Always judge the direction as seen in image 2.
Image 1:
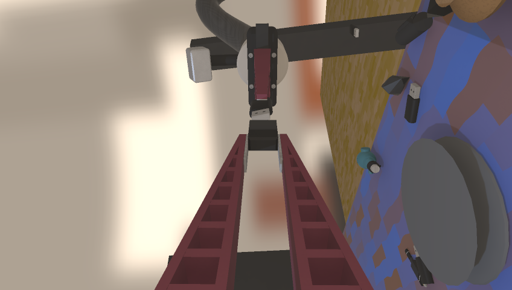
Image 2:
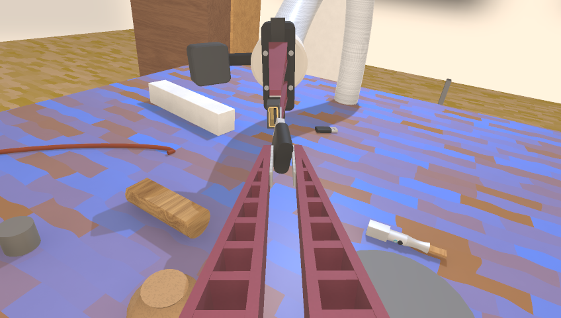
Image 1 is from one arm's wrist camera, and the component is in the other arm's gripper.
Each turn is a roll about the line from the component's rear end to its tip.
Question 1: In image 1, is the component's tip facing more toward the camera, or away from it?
Toward
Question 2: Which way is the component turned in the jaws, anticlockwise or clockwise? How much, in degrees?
12 deg clockwise
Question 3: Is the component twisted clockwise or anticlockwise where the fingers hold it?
Clockwise
